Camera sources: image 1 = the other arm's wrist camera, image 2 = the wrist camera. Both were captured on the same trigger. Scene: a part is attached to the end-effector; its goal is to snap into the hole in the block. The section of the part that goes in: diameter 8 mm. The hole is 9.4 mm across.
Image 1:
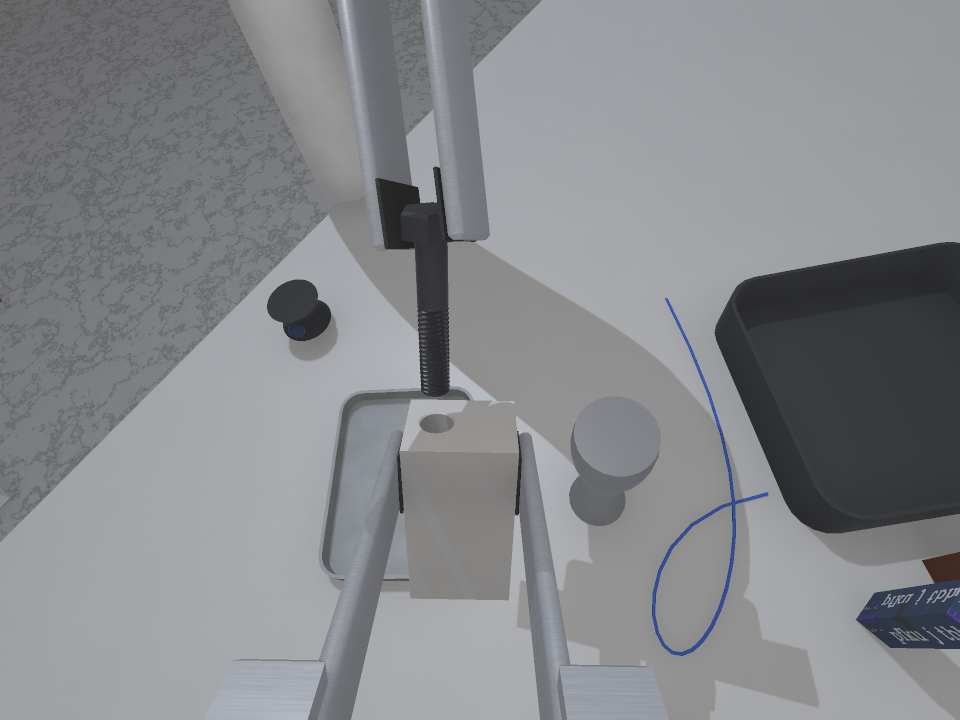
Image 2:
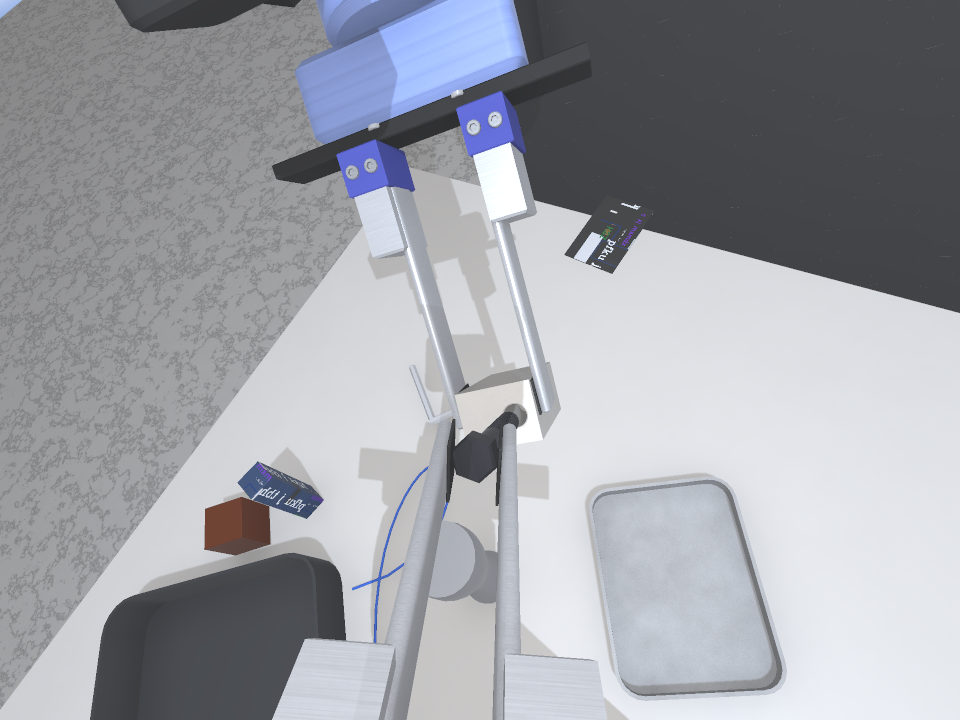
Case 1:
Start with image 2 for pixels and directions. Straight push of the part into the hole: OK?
Yes. It's lined up and straight, so push it straight in.
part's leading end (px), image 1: (435, 389)
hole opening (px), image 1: (436, 422)
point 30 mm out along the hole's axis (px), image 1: (434, 326)
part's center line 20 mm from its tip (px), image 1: (433, 322)
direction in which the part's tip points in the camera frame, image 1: [-0.02, 0.87, 0.49]
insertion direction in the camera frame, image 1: [-0.02, 0.87, 0.49]
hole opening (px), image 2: (514, 415)
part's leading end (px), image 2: (509, 421)
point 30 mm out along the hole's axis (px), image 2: (497, 434)
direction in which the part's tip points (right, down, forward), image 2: [0.27, -0.12, 0.96]
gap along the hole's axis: 11 mm
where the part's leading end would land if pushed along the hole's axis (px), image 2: (515, 415)
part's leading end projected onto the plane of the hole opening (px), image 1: (436, 422)
